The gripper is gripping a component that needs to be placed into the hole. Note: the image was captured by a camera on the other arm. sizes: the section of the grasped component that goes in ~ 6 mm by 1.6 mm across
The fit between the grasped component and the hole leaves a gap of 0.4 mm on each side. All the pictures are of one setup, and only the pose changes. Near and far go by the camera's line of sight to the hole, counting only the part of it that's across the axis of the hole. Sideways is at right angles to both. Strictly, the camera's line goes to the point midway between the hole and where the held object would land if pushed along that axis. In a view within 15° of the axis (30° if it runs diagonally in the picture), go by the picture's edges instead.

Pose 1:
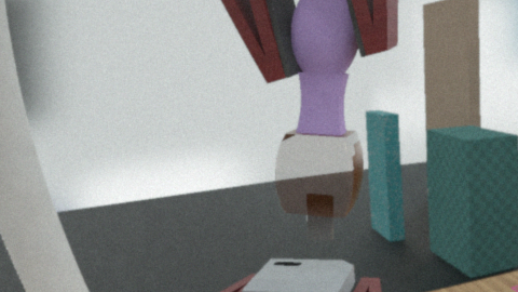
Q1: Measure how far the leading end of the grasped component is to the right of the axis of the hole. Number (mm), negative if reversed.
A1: 8

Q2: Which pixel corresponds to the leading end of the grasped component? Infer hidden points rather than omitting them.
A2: (320, 239)

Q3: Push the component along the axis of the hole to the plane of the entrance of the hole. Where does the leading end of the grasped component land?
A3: (322, 264)

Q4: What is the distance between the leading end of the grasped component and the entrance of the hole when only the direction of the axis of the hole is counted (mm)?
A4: 6 mm

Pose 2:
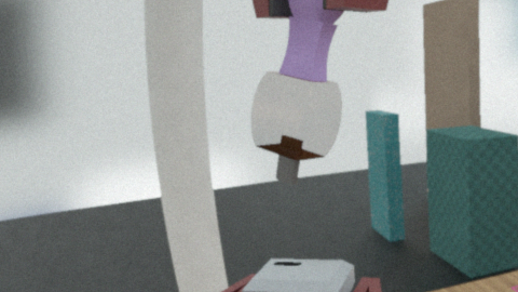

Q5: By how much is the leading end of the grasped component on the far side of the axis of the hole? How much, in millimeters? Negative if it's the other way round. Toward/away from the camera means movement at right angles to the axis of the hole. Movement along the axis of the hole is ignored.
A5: 4

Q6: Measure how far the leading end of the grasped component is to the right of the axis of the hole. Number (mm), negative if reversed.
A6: 2

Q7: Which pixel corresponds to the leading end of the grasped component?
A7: (285, 181)

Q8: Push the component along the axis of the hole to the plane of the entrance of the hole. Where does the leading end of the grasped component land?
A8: (293, 256)

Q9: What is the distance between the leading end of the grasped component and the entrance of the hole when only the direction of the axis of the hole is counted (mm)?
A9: 18 mm

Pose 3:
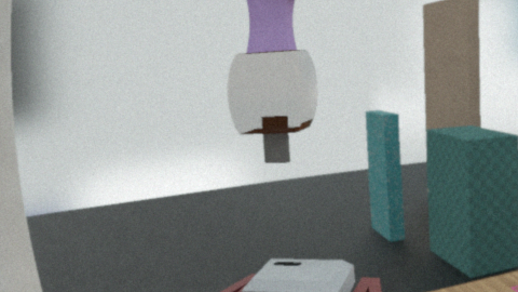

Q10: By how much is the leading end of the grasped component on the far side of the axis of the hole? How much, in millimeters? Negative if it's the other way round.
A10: 0

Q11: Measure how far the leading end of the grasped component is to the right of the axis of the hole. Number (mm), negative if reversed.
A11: 0

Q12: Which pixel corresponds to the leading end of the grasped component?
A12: (277, 162)

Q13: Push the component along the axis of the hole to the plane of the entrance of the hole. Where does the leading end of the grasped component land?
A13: (287, 263)

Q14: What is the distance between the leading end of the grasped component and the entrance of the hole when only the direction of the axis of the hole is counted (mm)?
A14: 23 mm

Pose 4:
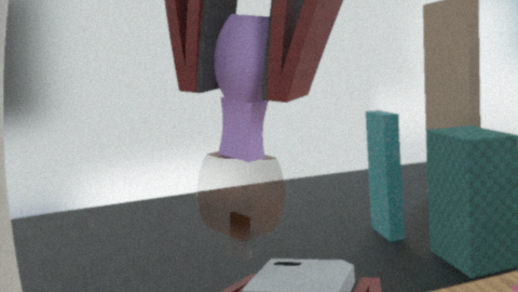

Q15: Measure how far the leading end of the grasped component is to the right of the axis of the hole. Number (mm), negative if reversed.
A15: -11

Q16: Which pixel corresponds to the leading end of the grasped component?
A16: (240, 256)

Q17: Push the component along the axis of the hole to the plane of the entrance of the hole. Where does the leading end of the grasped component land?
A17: (241, 262)

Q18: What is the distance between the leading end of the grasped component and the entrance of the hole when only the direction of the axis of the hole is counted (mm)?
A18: 2 mm

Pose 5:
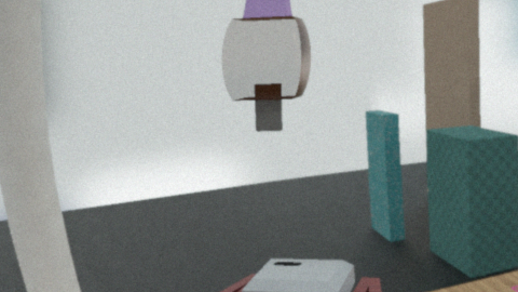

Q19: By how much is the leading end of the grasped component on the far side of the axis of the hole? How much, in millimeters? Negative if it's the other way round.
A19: -1

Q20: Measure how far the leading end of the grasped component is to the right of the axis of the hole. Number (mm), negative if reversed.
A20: -1

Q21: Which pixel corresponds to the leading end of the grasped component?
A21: (269, 131)

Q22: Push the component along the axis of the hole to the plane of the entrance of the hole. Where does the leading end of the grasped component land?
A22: (281, 265)

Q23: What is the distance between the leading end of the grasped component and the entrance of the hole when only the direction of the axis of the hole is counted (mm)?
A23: 30 mm

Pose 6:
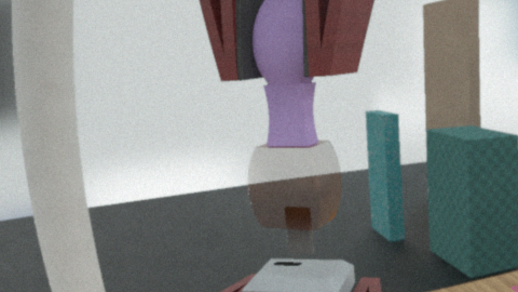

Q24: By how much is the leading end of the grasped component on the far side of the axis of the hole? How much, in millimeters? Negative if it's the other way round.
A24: -5

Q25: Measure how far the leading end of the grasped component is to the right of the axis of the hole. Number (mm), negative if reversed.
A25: 3

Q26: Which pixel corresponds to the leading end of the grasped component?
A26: (301, 252)

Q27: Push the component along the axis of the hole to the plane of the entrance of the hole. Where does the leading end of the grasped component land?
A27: (303, 269)

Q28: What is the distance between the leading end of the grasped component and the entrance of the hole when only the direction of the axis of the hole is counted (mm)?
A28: 4 mm

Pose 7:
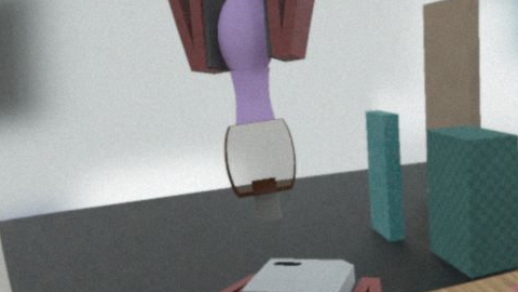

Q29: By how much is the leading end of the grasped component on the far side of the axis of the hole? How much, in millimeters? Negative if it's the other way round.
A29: 12

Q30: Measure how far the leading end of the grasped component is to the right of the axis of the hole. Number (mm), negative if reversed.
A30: -3

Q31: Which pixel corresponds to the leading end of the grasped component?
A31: (269, 219)

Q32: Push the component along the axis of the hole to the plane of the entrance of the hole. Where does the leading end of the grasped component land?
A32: (273, 248)

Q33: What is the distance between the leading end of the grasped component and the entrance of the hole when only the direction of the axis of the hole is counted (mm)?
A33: 7 mm

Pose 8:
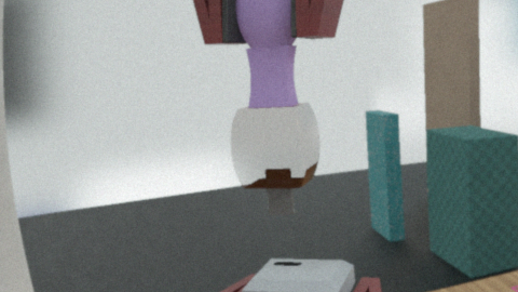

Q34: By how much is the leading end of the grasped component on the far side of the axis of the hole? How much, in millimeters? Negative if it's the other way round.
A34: 0

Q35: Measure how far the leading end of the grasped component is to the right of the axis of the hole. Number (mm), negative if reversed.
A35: 0

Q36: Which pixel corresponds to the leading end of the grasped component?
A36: (281, 213)

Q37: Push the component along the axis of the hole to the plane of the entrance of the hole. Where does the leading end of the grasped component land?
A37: (287, 264)

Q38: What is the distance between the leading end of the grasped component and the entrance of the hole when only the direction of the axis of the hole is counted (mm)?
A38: 12 mm
